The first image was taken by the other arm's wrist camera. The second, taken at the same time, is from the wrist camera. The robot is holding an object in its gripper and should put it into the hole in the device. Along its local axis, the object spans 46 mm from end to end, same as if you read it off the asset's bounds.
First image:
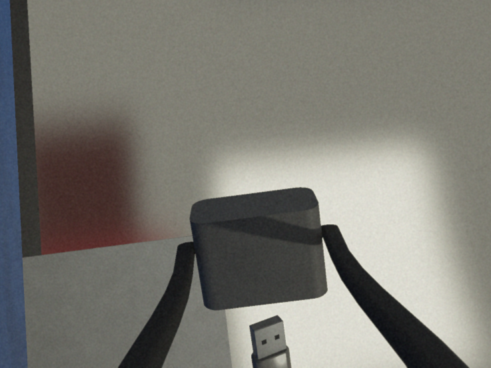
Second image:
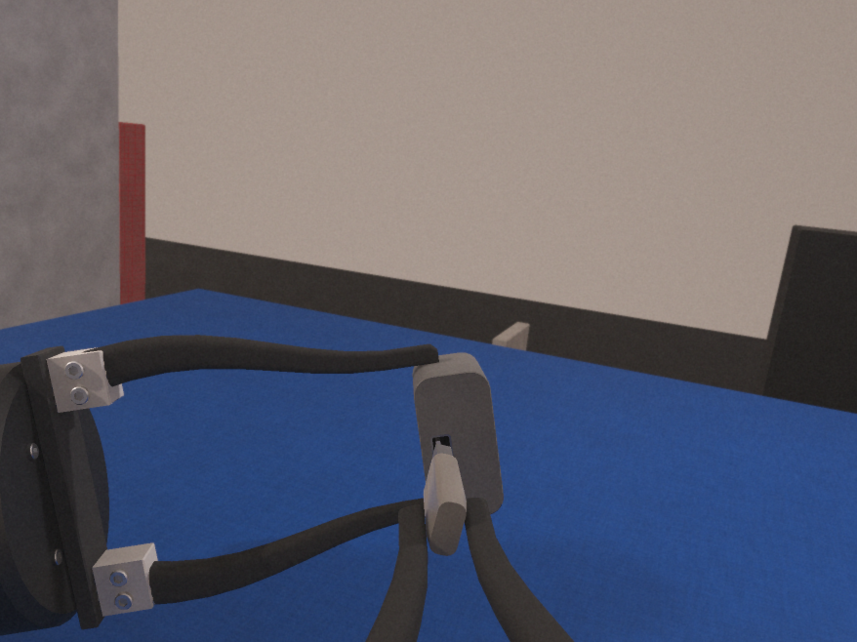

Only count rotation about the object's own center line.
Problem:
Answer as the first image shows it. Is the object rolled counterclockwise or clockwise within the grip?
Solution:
Counterclockwise
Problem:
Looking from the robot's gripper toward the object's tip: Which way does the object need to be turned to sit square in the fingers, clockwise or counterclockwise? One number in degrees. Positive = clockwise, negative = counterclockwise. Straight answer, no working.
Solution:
-22
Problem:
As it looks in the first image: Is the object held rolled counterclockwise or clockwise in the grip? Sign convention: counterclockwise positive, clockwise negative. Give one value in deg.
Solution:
22
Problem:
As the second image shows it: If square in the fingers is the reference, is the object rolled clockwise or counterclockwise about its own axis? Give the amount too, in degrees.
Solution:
Clockwise, 22°
